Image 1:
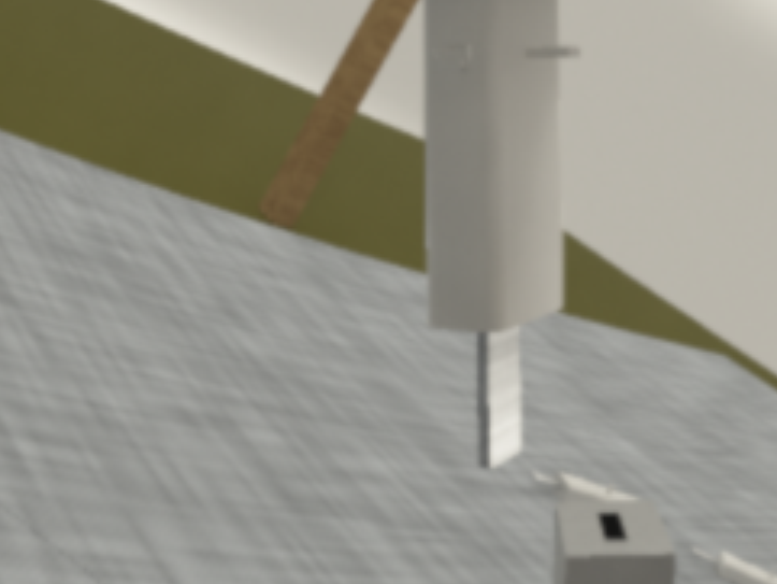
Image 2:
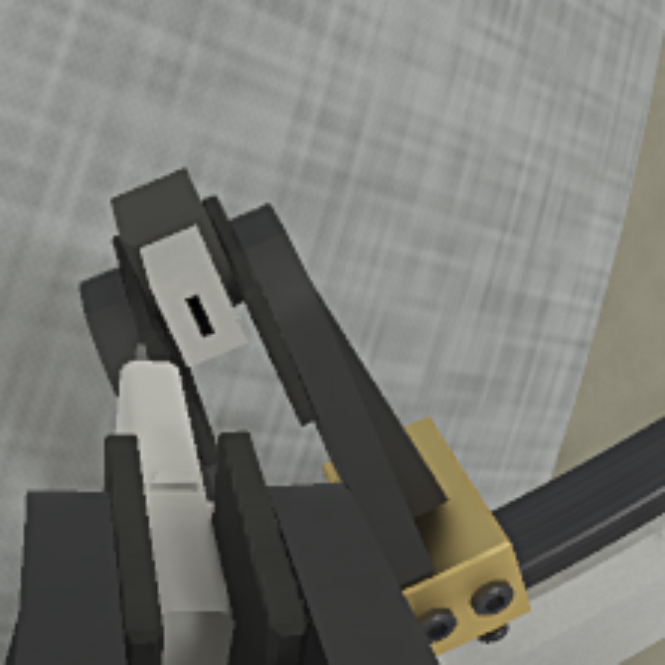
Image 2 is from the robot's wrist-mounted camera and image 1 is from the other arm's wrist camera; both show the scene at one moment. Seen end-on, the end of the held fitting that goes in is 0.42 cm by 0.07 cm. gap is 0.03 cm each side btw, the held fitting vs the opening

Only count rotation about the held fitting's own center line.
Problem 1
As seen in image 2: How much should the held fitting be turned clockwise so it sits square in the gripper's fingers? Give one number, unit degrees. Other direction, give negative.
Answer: -3

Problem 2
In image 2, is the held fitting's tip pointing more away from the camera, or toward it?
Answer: away

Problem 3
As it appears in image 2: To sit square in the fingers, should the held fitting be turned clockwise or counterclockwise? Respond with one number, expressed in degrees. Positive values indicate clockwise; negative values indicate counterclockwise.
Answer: -3

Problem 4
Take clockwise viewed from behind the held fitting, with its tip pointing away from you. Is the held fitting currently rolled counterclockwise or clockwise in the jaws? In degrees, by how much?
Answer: clockwise, 3 deg
